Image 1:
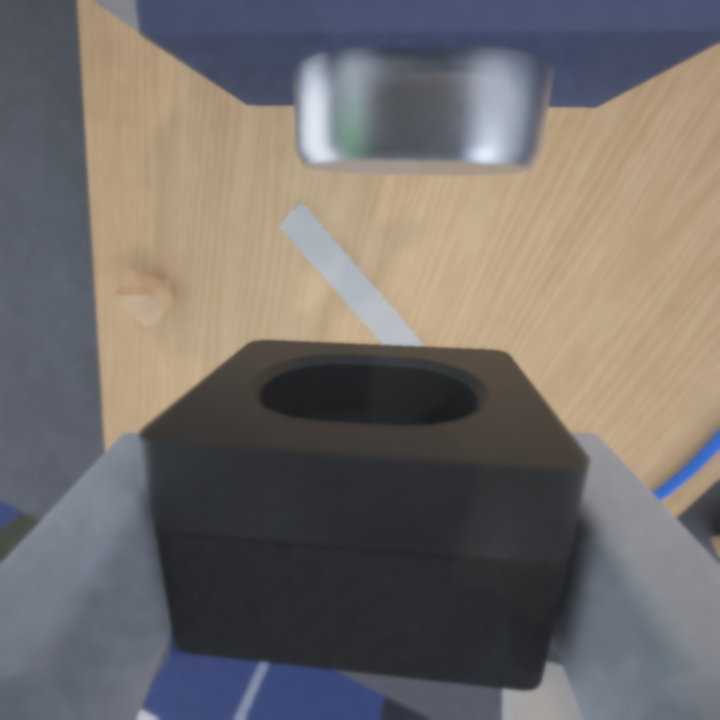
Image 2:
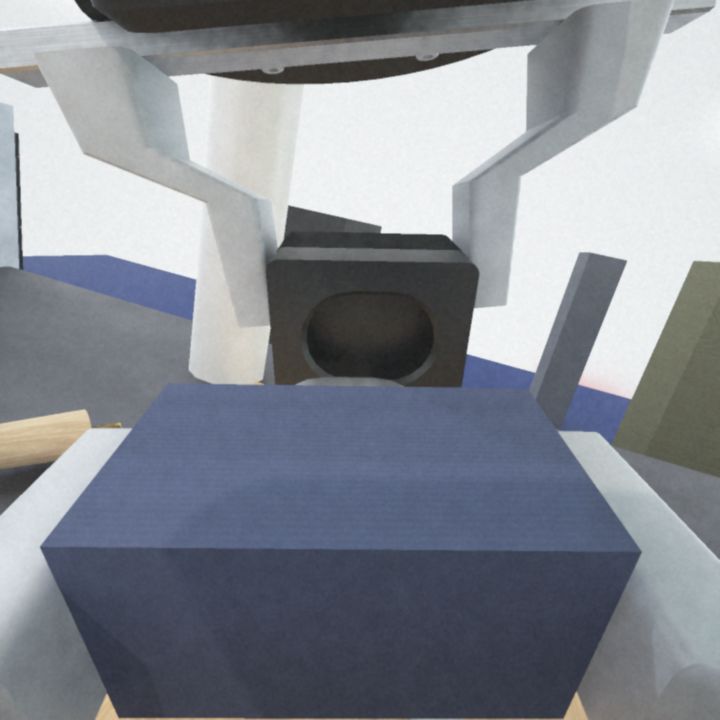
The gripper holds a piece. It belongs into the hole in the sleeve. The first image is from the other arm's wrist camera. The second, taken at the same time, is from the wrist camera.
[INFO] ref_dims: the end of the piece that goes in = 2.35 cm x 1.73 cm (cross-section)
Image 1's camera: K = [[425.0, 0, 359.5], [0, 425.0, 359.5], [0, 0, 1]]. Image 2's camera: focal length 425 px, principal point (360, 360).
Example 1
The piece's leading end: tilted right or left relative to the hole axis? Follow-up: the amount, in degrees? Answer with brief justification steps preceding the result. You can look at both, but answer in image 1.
Leading end at (413, 169)
10 mm back along its center line: (421, 50)
If it were straight, that would be at (419, 50)
The difference has a component of 1.1 px right
At about 10.94 px/mm, that's 1.1 / 10.94 = 0.1 mm
Its rear end leans asin(0.1 / 10) = 1° that way, so its leading end points left
So: left, 1°
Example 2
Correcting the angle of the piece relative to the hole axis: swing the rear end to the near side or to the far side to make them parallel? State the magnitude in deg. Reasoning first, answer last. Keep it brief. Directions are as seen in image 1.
Leading end at (413, 169)
10 mm back along its center line: (421, 50)
If it were straight, that would be at (419, 50)
The difference has a component of 0.8 px to the near side
At about 4.09 px/mm, that's 0.8 / 4.09 = 0.2 mm
Its rear end leans asin(0.2 / 10) = 1° that way, so its leading end points to the far side
So: far side, 1°
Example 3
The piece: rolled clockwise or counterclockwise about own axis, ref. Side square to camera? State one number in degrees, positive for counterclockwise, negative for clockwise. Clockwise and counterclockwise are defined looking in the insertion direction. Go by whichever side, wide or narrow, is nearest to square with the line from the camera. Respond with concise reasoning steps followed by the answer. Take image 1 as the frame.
Across its leading end, its midline runs from (305, 167) to (527, 171)
Square to the camera, that would run from (305, 167) to (527, 170)
So it's rolled about 1° counterclockwise
So: 1
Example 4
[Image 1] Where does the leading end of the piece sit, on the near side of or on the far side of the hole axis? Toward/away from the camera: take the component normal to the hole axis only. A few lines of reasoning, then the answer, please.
Image 1: leading end at (413, 169), hole at (367, 382)
Image 2: leading end at (349, 427), hole at (370, 342)
Let g be the gap along the axis, d the offset away from image 1's camera, and s the offset to the right in image 1
s ≈ 4.0 mm
In image 1 it looks 21.4 mm out along the axis: 0.93 g + 0.37 d - 0.02 s = 21.4
In image 2 it looks 11.8 mm out along the axis: 0.43 g + 0.9 d - 0.08 s = 11.8
Solving: g = 21.9 mm, d = 3.0 mm
So: far side
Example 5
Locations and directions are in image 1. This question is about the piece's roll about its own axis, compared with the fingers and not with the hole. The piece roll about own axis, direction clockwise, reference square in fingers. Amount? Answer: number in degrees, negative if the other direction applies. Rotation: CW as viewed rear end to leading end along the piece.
0
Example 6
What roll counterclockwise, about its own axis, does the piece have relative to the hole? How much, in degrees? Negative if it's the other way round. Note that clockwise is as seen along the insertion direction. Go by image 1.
0
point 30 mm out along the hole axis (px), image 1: (375, 65)
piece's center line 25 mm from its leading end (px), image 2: (345, 592)
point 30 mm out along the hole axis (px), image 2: (380, 448)
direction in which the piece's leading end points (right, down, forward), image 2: [-0.01, -0.45, 0.89]
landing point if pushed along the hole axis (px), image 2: (349, 356)
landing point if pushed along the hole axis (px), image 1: (403, 375)
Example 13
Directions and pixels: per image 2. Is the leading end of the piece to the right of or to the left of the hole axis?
left
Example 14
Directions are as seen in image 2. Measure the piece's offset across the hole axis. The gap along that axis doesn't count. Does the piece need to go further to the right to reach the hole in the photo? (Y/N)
Y
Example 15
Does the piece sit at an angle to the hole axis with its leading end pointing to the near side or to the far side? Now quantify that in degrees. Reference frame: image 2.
far side, 1°
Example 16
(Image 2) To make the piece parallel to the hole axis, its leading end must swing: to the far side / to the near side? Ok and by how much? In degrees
near side, 1°
